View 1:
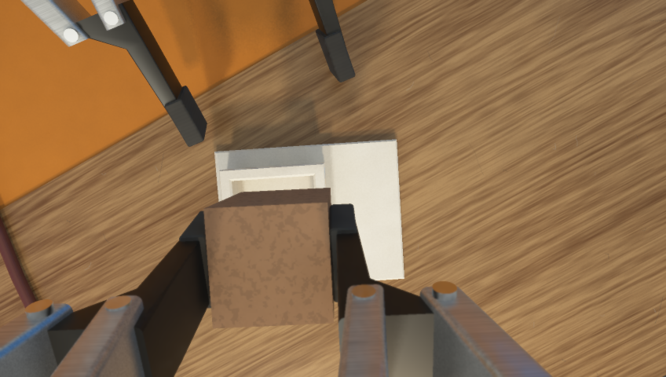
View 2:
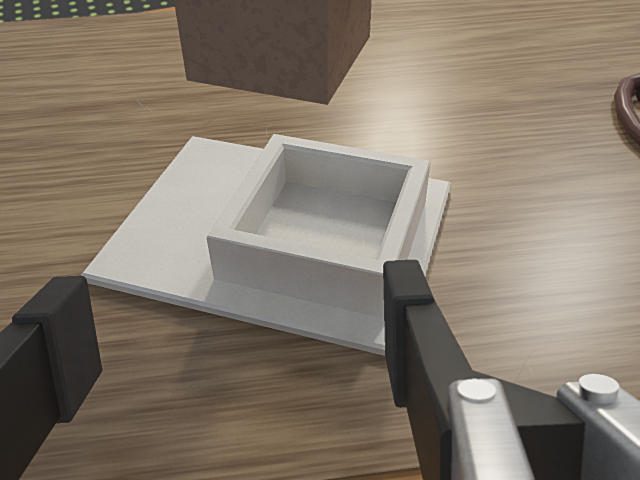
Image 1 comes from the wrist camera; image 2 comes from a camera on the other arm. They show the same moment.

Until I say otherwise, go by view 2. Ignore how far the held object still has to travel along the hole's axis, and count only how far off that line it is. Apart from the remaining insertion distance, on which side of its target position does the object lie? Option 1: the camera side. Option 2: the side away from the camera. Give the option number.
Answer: 2
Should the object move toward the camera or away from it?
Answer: toward
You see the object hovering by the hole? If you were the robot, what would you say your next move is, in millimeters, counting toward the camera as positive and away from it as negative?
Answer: +3.6 mm
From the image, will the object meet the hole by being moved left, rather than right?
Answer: No
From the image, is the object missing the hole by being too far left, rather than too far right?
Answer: Yes
